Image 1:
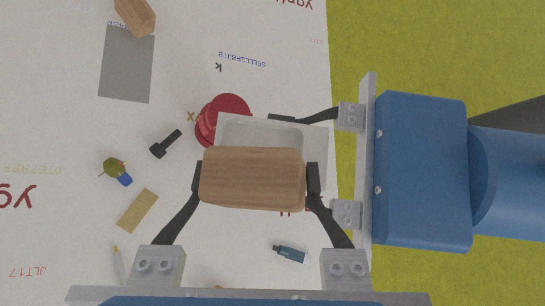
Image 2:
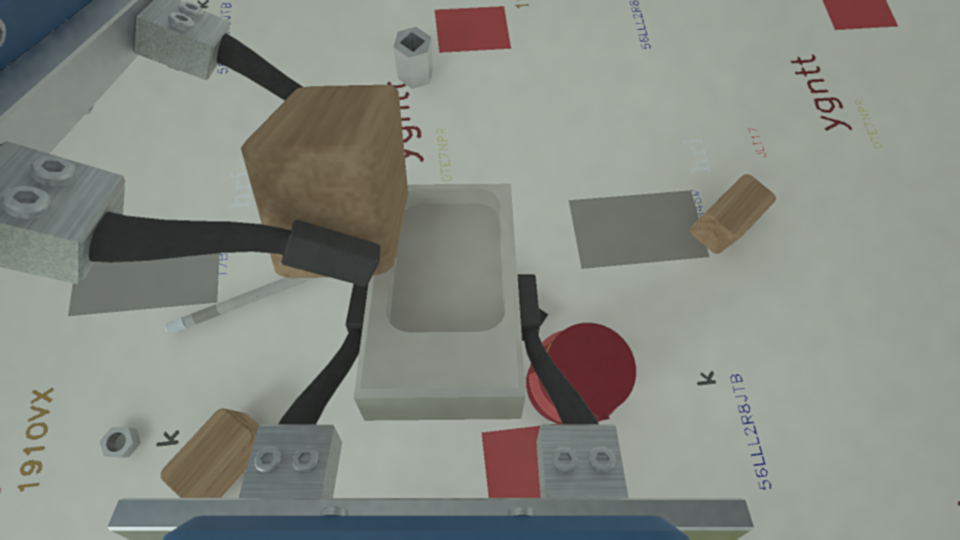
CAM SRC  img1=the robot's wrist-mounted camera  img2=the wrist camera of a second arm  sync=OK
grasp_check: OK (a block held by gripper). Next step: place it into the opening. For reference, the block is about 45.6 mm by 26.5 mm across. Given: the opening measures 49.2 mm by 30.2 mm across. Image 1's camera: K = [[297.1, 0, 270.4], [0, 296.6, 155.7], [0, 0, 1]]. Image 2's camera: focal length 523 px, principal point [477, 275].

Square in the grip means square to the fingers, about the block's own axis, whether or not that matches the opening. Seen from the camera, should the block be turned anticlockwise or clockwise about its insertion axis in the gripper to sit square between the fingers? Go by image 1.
Anticlockwise
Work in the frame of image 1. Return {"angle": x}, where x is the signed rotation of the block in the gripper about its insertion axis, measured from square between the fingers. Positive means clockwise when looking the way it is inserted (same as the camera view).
{"angle": 4}
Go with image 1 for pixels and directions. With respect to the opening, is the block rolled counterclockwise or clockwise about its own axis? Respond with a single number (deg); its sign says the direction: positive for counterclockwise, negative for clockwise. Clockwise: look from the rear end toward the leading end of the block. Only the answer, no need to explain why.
1
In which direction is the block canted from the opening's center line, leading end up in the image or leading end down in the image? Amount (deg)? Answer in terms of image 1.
down, 1°
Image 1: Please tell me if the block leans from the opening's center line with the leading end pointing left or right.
right
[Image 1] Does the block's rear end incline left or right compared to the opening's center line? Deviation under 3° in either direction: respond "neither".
left
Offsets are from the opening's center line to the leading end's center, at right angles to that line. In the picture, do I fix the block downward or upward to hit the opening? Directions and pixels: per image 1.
Fix it upward in the picture.
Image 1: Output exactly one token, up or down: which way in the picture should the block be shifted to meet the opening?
up
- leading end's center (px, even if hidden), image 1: [263, 185]
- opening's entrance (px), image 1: [262, 147]
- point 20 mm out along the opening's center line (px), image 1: [266, 137]
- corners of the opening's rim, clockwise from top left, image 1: [223, 117], [304, 129], [300, 177], [216, 166]
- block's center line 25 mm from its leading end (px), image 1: [250, 176]
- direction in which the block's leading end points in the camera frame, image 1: [0.20, 0.24, 0.95]
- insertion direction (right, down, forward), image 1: [-0.15, 0.22, 0.96]
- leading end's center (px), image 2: [349, 228]
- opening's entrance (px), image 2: [447, 253]
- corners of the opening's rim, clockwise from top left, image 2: [398, 189], [499, 188], [506, 331], [383, 332]
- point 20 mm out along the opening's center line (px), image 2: [443, 202]
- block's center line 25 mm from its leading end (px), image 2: [333, 130]
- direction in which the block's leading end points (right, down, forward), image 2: [0.01, 0.83, 0.56]
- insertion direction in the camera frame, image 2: [0.00, 0.58, 0.81]
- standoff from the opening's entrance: 12 mm
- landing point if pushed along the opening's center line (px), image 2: [358, 258]
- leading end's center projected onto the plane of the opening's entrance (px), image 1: [260, 187]
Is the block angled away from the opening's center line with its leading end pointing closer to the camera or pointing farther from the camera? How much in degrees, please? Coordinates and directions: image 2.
closer, 20°
